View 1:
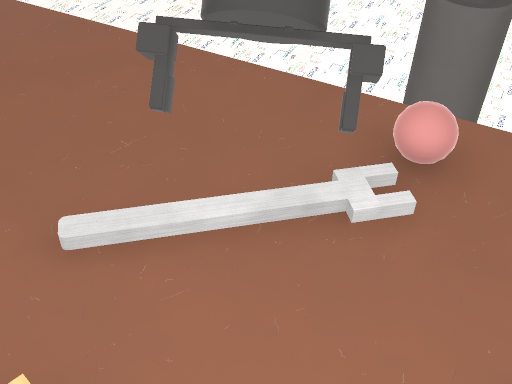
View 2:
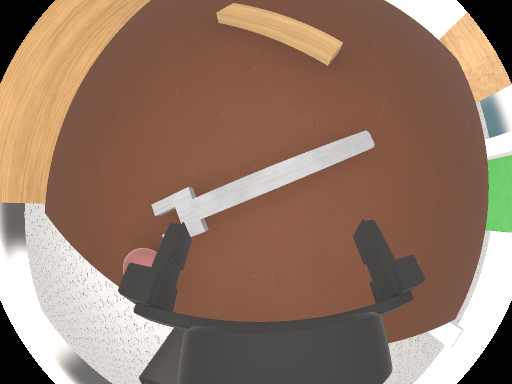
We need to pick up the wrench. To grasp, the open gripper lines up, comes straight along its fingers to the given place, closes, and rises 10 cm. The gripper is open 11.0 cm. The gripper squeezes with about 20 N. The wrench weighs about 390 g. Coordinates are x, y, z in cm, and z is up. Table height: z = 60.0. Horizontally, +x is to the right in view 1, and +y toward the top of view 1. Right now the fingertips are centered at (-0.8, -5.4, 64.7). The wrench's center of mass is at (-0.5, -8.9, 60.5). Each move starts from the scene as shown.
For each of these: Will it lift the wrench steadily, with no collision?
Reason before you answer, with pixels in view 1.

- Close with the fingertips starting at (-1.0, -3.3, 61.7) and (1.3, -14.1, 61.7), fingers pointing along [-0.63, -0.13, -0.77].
Open fingertips: (249, 139) and (288, 255)
Their height above the table: 1.7 cm
Way in: clear.
Between the pads: nothing. They close 0.1 cm short of it.
Answer: No

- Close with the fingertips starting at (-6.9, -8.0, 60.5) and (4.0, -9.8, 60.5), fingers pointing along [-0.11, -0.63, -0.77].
Open fingertips: (157, 196) and (327, 218)
Their height above the table: 0.5 cm
Way in: a finger hits the wrench at (330, 194).
Answer: No

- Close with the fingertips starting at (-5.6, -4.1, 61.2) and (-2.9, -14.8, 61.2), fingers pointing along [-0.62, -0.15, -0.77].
Open fingertips: (182, 151) and (211, 270)
Their height above the table: 1.2 cm
Way in: clear.
The fingers overlap it by 0.6 cm from their tips.
Width at the pads: 1.8 cm
Once gripped, the pads press on it head-on.
Weight: about 390 g
Center of mass: (256, 207)
The pads can hold that.
Answer: Yes

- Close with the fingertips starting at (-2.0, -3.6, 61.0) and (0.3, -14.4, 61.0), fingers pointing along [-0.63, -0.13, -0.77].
Open fingertips: (234, 150) and (269, 268)
Their height above the table: 1.0 cm
Way in: clear.
The fingers overlap it by 0.9 cm from their tips.
Width at the pads: 1.7 cm
Once gripped, the pads press on it head-on.
Weight: about 390 g
Center of mass: (256, 207)
The pads can hold that.
Answer: Yes

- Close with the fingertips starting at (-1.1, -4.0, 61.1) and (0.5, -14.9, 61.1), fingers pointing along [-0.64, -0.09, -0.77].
Open fingertips: (246, 152) and (273, 273)
Their height above the table: 1.1 cm
Way in: clear.
The fingers overlap it by 0.7 cm from their tips.
Width at the pads: 1.8 cm
Once gripped, the pads press on it head-on.
Weight: about 390 g
Center of mass: (256, 207)
The pads can hold that.
Answer: Yes

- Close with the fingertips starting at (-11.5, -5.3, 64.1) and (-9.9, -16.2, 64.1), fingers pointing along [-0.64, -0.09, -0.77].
Open fingertips: (85, 126) and (68, 253)
Their height above the table: 4.1 cm
Way in: clear.
Between the pads: nothing. They close 3.1 cm short of it.
Answer: No

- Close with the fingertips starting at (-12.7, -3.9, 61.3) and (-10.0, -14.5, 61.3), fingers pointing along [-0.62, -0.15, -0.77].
Open fingertips: (79, 145) and (83, 263)
Their height above the table: 1.3 cm
Way in: clear.
The fingers overlap it by 0.4 cm from their tips.
Width at the pads: 1.8 cm
Once gripped, the pads press on it about 10° from head-on.
Weight: about 390 g
Center of mass: (256, 207)
That's more twist than the pads can resist.
Answer: No

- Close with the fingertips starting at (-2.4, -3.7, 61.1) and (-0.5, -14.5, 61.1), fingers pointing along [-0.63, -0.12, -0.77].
Open fingertips: (228, 149) and (256, 268)
Their height above the table: 1.1 cm
Way in: clear.
The fingers overlap it by 0.7 cm from their tips.
Width at the pads: 1.8 cm
Once gripped, the pads press on it head-on.
Weight: about 390 g
Center of mass: (256, 207)
The pads can hold that.
Answer: Yes
